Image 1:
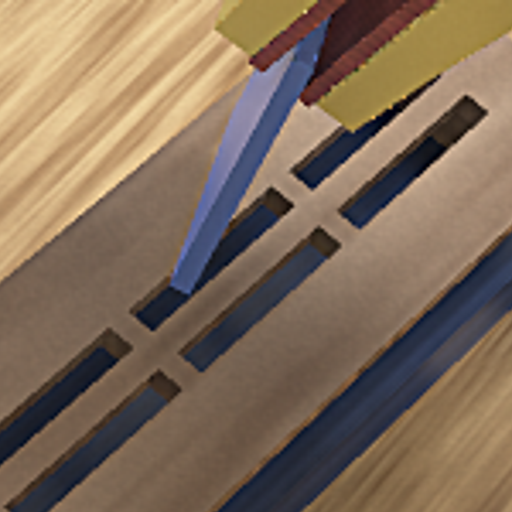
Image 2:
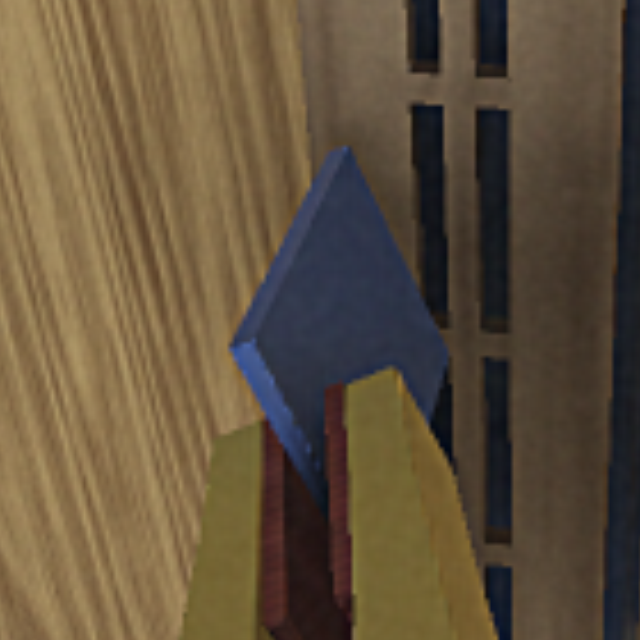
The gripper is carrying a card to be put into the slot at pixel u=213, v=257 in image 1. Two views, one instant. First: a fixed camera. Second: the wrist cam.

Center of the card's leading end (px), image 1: [210, 203]
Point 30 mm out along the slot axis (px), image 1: [321, 44]
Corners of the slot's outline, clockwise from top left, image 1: [127, 311], [271, 185], [295, 205], [152, 332]
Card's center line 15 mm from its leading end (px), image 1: [266, 100]
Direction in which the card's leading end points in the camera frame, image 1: [-0.35, 0.40, 0.84]
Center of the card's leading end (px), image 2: [391, 255]
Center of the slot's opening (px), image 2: [430, 220]
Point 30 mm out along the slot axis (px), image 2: [353, 404]
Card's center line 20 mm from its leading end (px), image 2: [343, 379]
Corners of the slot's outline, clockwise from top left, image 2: [409, 103], [442, 105], [449, 329], [419, 326]
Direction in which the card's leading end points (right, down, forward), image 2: [0.19, -0.52, 0.83]
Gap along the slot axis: 6.0 mm
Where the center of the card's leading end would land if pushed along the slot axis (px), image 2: [405, 223]
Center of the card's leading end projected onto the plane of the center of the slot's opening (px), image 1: [190, 243]
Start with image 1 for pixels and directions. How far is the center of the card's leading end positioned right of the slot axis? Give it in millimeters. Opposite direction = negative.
-2.6
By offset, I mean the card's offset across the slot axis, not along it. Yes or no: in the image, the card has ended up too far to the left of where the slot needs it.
Yes
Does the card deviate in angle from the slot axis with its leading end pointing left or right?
Left
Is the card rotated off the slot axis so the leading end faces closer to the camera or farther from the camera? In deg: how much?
0.4° farther
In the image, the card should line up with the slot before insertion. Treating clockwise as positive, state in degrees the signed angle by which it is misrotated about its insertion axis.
-21.3°
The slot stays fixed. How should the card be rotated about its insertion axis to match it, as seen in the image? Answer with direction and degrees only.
clockwise 21.3 degrees
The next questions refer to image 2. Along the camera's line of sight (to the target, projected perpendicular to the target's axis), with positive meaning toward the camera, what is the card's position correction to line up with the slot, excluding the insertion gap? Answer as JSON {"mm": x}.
{"mm": 1.5}
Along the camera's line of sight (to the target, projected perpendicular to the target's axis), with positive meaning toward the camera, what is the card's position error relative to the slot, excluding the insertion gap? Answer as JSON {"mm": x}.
{"mm": -1.5}
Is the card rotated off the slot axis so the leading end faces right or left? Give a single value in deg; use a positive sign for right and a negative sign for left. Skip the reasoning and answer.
-1.5
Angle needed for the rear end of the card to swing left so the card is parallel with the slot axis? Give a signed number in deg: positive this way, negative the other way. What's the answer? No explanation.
1.5
